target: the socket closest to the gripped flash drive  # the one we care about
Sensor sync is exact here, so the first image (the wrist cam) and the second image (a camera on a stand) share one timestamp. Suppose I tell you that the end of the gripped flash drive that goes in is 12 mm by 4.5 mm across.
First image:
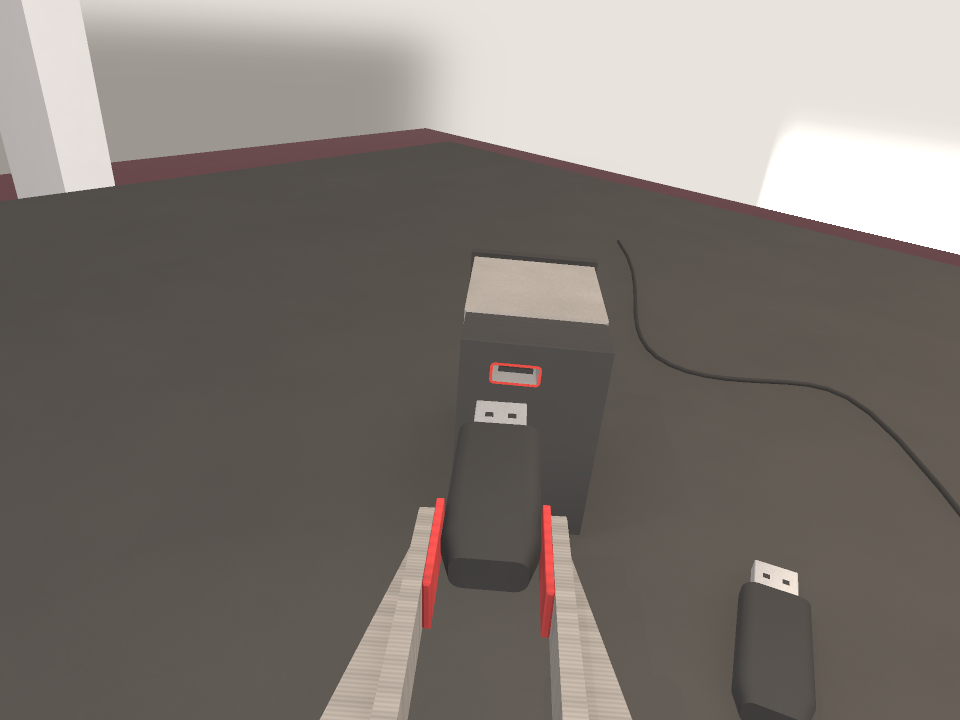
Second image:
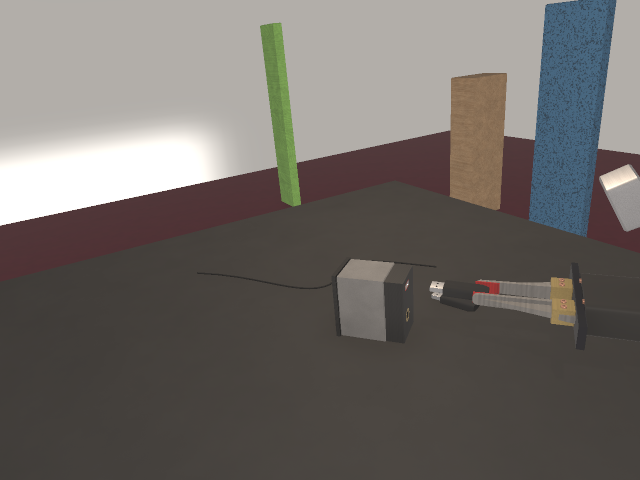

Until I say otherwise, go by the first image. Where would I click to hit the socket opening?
(515, 374)
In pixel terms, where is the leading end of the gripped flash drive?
(501, 409)
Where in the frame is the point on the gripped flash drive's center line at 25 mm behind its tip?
(496, 477)
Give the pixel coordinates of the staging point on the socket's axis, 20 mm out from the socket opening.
(514, 415)
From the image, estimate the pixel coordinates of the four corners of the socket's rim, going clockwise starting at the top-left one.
(493, 364), (539, 368), (537, 385), (491, 380)
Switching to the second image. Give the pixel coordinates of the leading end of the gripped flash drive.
(430, 286)
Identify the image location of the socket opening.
(406, 285)
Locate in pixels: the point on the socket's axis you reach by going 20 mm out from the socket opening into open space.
(428, 287)
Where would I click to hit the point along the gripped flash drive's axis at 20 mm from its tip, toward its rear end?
(453, 289)
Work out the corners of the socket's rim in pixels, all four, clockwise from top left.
(408, 279), (408, 284), (405, 290), (405, 285)
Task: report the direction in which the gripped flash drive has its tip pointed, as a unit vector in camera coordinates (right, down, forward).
[-0.93, -0.10, 0.37]
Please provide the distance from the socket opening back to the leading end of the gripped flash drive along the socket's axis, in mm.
23.3
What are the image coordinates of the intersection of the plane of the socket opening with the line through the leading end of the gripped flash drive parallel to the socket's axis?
(406, 283)
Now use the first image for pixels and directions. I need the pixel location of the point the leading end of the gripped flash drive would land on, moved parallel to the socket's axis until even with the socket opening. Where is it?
(503, 362)
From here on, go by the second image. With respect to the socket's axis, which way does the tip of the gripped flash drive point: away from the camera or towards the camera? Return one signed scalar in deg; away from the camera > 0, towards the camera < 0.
0
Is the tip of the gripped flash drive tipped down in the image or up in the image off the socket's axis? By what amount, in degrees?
2° up
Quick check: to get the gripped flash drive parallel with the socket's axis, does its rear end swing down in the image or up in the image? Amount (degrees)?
2° up
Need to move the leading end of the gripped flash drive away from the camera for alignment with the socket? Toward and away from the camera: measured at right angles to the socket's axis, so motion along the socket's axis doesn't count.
Yes
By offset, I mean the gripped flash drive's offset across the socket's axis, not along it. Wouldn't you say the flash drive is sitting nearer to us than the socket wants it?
Yes
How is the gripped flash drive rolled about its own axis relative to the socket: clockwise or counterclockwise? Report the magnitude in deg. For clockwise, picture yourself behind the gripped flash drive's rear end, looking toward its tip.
2° counterclockwise
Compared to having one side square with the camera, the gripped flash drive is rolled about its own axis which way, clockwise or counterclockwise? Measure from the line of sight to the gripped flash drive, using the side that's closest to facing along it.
Counterclockwise
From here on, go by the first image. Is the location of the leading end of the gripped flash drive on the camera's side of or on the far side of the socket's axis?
Camera's side
